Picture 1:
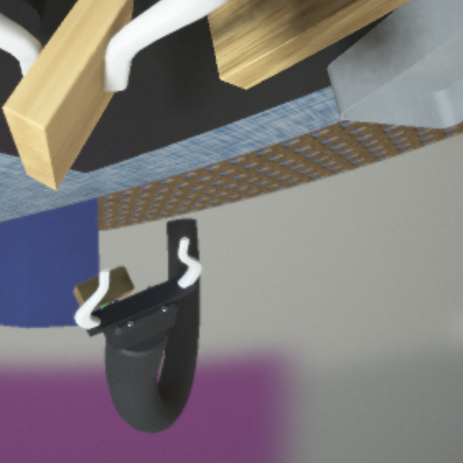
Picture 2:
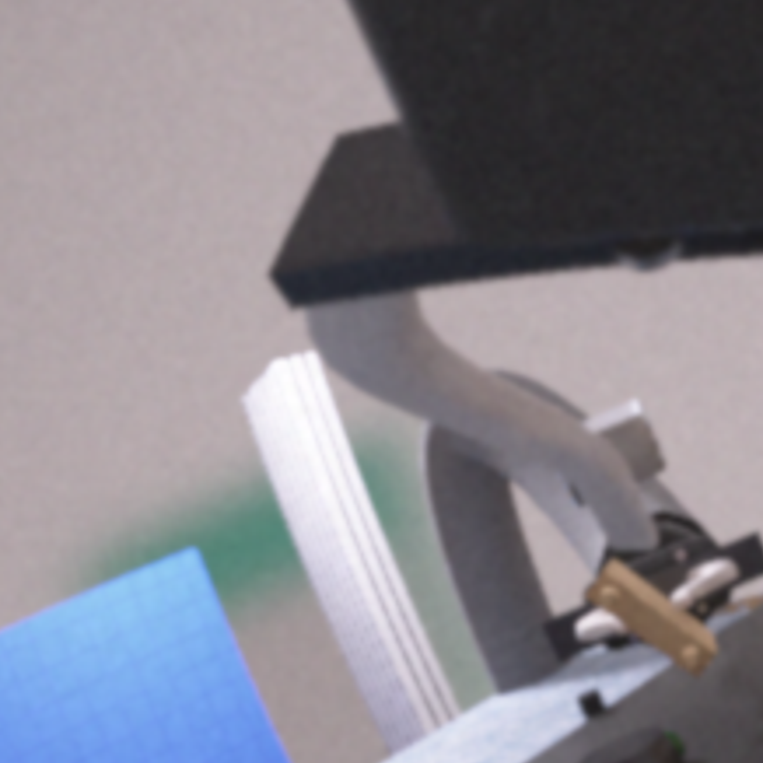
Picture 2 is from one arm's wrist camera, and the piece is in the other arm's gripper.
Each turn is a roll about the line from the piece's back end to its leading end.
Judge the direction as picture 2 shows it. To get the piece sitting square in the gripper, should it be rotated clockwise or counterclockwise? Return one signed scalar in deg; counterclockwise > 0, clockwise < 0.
-30

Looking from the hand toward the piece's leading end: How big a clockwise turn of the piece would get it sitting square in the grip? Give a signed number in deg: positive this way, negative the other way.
-30

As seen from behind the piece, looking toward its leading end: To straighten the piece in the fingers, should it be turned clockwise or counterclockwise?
Counterclockwise
